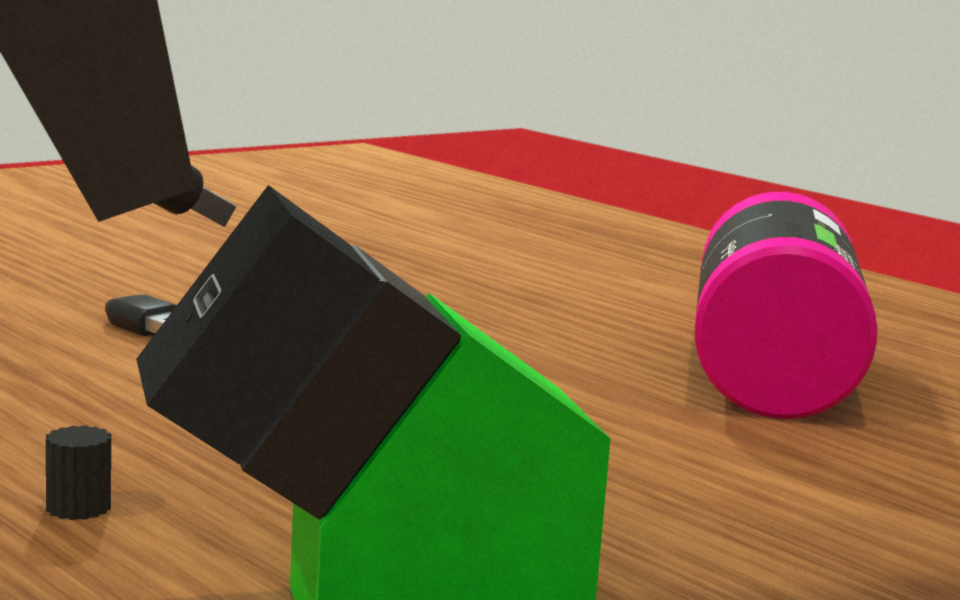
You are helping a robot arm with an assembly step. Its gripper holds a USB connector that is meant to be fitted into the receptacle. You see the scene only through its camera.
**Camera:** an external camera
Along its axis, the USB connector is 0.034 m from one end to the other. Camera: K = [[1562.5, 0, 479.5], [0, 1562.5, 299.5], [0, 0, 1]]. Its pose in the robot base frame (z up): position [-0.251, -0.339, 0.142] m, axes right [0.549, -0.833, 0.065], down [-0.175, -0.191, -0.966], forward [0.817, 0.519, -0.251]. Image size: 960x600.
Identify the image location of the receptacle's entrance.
(207, 295)
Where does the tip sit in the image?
(210, 204)
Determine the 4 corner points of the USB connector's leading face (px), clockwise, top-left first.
(196, 182), (238, 206), (225, 227), (183, 203)
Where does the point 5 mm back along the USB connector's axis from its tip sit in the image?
(193, 195)
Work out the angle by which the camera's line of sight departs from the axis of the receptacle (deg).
76.3
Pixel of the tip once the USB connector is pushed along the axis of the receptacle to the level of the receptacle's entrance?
(251, 234)
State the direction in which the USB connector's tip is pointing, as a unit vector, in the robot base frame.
[0.89, -0.01, -0.46]
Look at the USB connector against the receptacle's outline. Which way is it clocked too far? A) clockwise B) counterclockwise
B
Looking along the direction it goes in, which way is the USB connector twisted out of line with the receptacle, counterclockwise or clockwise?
It's twisted 8.1° counterclockwise out of line.
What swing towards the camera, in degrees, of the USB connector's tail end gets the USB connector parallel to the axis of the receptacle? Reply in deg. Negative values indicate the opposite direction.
-34.6
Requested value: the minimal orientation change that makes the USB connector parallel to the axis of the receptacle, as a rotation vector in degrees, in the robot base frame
[-14, 14, -28]
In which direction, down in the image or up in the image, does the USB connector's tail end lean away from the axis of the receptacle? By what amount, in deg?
5.3° down
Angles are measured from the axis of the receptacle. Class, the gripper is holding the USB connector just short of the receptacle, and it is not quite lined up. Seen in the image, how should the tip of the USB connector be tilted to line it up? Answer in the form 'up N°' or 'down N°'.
down 5.3°
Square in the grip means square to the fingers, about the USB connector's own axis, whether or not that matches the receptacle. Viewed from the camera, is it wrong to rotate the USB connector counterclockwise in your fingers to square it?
Yes
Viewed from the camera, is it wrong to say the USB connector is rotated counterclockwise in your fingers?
No
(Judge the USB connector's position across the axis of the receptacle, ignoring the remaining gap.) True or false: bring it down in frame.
True
